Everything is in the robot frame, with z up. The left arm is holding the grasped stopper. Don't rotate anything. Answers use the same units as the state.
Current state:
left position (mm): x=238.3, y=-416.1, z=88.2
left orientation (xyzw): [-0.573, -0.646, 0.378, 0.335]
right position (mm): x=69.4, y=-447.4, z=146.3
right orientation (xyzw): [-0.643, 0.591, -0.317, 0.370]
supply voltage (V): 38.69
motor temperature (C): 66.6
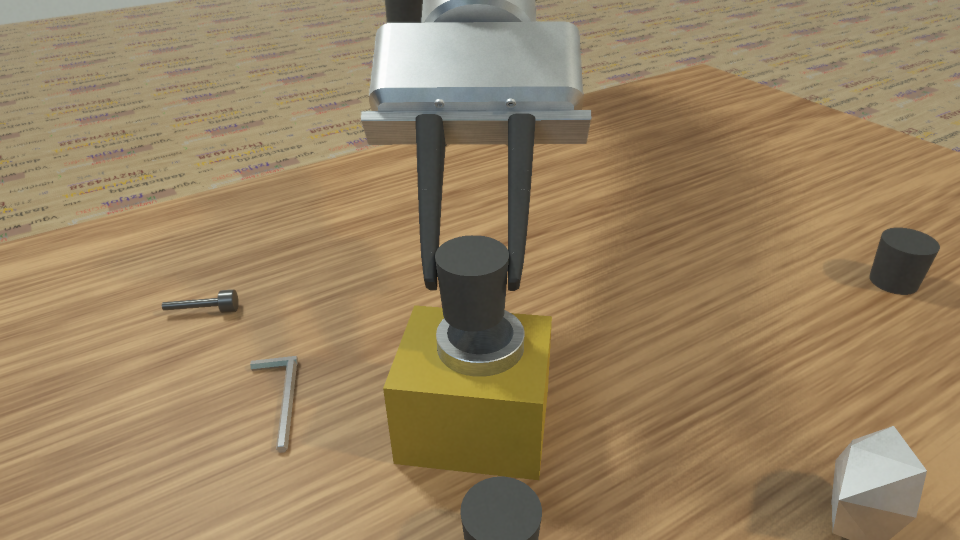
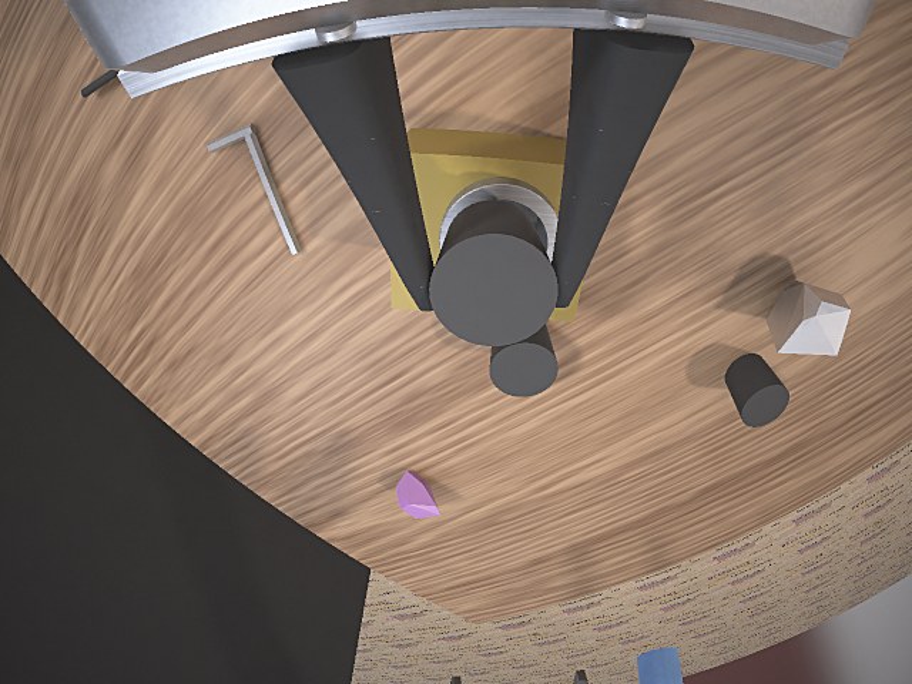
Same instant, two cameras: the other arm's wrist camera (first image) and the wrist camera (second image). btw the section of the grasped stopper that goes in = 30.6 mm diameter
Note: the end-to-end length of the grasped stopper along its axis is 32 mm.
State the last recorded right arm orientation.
[-0.643, 0.591, -0.317, 0.370]

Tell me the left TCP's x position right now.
238.3 mm
